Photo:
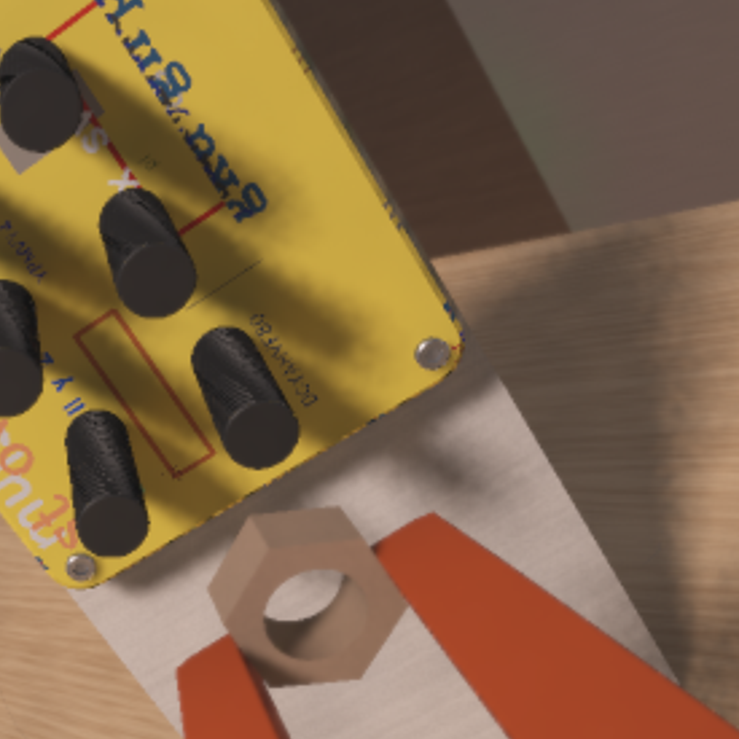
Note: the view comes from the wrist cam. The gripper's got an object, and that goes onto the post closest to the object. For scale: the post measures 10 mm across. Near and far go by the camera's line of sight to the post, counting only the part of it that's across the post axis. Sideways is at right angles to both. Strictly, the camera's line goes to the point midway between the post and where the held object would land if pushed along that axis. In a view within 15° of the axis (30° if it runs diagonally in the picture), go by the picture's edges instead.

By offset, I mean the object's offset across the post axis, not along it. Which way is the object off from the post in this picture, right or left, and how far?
Left, 3.3 mm
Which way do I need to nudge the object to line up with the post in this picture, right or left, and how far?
Right, 3.3 mm
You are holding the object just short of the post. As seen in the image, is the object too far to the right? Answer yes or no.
No
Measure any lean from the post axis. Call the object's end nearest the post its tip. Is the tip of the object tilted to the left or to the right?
The tip is tilted to the left.
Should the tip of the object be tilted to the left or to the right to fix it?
The tip should be tilted to the right.
